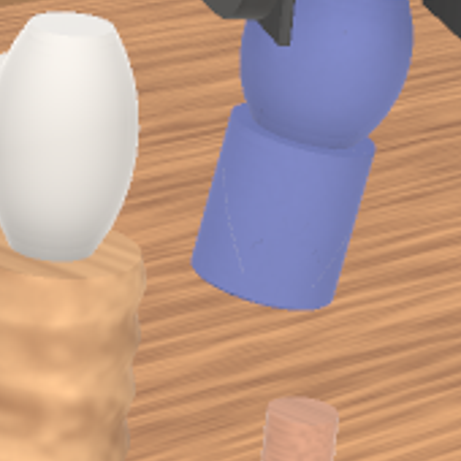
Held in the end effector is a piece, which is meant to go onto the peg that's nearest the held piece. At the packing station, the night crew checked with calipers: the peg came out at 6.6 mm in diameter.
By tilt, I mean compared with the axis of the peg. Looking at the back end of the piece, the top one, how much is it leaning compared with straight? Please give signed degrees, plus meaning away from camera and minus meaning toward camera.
+2.0°

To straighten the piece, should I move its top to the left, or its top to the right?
Top to the left

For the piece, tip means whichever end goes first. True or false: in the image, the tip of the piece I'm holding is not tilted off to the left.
False

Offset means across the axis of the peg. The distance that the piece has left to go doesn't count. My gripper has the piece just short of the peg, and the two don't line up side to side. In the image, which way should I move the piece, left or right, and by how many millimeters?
Right, 5.2 mm

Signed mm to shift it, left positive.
-5.2 mm

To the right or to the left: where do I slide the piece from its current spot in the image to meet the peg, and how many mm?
To the right, 5.2 mm
